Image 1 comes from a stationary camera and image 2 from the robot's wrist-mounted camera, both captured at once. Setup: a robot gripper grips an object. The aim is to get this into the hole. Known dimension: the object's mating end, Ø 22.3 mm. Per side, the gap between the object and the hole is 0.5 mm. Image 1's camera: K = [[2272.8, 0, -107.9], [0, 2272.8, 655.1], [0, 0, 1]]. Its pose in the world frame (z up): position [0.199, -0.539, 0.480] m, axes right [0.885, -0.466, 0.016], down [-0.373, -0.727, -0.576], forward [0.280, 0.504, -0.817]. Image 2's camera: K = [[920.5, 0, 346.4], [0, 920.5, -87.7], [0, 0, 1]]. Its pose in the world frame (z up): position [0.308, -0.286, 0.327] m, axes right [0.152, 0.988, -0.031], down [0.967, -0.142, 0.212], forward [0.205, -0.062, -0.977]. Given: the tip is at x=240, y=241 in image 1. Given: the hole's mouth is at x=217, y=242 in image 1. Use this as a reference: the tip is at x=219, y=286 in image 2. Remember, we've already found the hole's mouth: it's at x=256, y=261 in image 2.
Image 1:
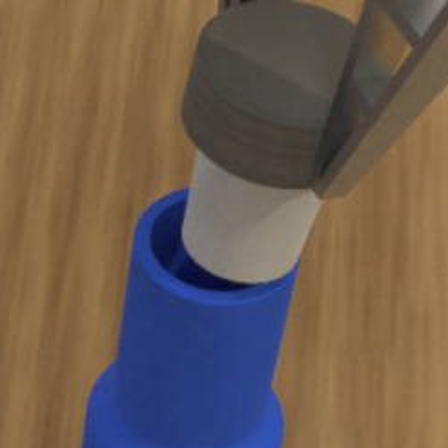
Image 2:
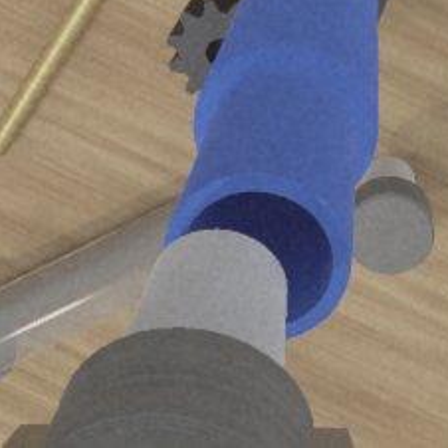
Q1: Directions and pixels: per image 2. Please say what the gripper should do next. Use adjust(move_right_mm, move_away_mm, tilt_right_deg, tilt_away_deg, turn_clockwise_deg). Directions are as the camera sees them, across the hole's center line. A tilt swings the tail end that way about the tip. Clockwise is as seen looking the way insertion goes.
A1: adjust(4.6, -2.6, -2, -5, 0)
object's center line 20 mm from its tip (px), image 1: x=268, y=149
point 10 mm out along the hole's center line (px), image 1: x=225, y=199
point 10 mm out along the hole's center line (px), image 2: x=247, y=302
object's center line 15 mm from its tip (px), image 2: x=201, y=365
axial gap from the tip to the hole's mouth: 4.5 mm
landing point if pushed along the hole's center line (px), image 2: x=223, y=268
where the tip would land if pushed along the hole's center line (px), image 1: x=236, y=260
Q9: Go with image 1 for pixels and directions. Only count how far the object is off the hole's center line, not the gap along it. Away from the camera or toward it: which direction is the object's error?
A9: Toward the camera.
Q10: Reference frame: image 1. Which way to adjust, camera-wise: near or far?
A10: Far.
